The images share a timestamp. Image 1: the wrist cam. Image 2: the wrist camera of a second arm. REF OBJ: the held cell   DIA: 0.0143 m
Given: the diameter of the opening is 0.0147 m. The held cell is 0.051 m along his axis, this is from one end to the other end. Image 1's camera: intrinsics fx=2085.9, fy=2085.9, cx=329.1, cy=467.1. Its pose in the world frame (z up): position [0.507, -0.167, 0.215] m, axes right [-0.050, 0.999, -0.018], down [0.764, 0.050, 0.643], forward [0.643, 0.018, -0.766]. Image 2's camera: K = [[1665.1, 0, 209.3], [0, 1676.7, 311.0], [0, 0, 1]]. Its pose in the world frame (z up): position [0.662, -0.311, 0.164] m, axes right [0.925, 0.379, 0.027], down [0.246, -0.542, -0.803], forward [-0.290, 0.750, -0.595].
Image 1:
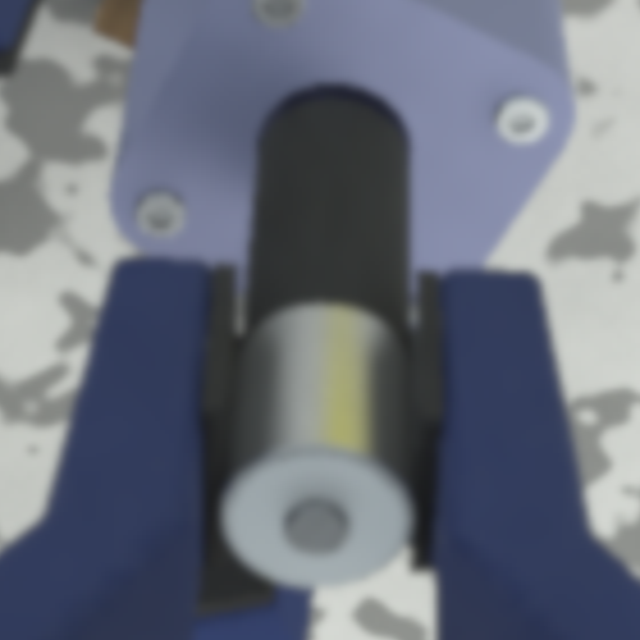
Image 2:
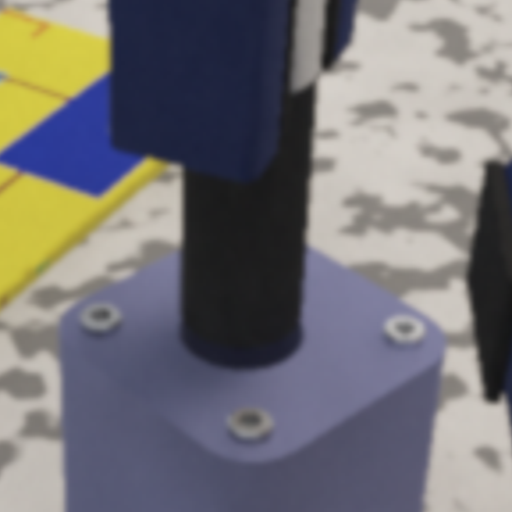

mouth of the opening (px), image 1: (333, 151)
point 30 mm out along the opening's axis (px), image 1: (327, 342)
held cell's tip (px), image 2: (240, 312)
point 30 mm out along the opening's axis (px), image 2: (252, 105)
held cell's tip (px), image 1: (333, 164)
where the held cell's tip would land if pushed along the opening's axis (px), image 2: (239, 330)
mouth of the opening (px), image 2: (241, 331)
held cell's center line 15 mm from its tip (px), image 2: (245, 203)
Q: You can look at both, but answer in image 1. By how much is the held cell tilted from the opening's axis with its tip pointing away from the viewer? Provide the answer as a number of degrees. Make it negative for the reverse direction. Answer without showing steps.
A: 0.1
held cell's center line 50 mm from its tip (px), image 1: (317, 521)
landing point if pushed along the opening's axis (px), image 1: (333, 149)
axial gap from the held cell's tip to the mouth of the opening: 2.6 mm
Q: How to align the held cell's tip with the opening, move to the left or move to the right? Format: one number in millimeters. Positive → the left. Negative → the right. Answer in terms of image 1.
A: 0.0
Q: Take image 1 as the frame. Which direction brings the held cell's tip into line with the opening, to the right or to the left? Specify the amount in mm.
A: 0.0 mm
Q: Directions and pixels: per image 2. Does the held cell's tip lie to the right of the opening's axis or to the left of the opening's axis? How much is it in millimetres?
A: left, 0.2 mm
